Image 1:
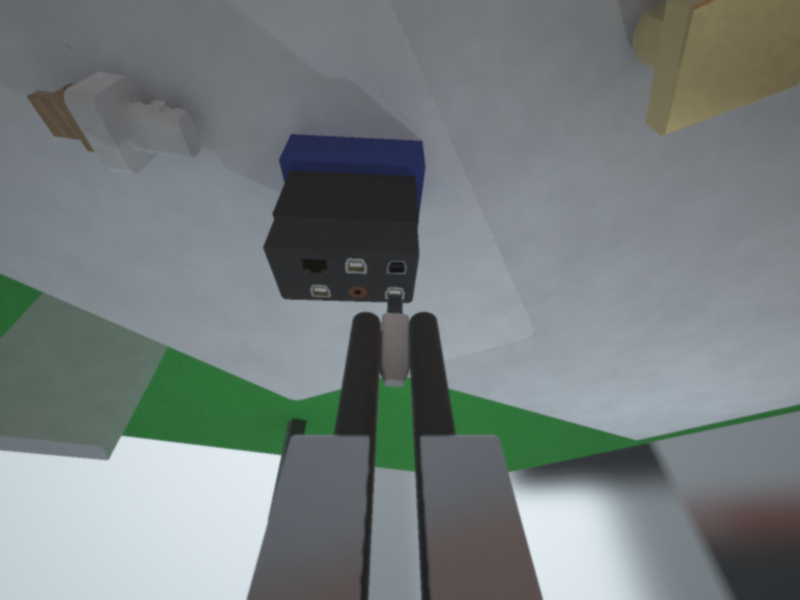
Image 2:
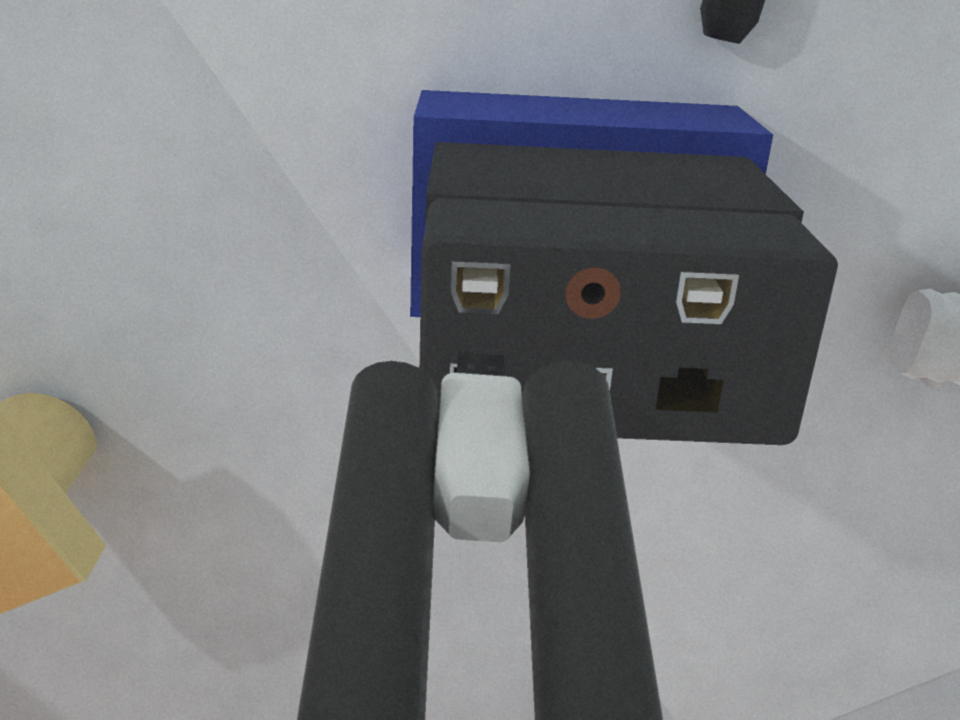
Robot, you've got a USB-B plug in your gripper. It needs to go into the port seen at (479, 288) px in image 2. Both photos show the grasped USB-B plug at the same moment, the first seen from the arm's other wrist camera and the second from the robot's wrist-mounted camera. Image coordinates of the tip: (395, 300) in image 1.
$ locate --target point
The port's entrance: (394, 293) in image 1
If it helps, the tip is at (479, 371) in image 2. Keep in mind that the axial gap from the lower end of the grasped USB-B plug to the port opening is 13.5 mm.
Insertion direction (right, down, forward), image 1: [0.00, -0.79, 0.61]
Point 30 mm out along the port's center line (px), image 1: (394, 338)
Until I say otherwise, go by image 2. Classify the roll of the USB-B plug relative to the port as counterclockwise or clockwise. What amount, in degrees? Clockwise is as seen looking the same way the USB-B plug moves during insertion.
Clockwise, 2°
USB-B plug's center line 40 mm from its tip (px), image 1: (394, 372)
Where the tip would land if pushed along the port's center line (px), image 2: (479, 339)
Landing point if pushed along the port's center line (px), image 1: (395, 280)
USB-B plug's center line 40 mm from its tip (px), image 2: (480, 499)
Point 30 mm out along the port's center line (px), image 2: (479, 361)
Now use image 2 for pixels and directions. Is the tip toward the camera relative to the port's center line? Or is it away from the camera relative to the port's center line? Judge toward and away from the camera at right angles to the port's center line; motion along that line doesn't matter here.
Away
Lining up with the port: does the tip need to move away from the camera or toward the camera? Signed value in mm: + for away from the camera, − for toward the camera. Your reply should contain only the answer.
-10.3
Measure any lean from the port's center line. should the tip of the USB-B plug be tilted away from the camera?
no
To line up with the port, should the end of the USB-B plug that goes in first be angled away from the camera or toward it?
toward
